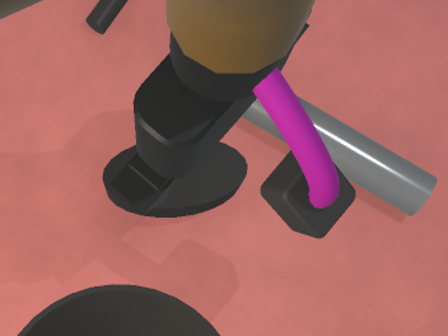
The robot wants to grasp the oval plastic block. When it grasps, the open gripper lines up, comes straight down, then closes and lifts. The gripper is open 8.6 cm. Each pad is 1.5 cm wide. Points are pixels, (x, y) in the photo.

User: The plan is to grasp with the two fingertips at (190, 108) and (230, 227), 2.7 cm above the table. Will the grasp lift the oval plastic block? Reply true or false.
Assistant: true
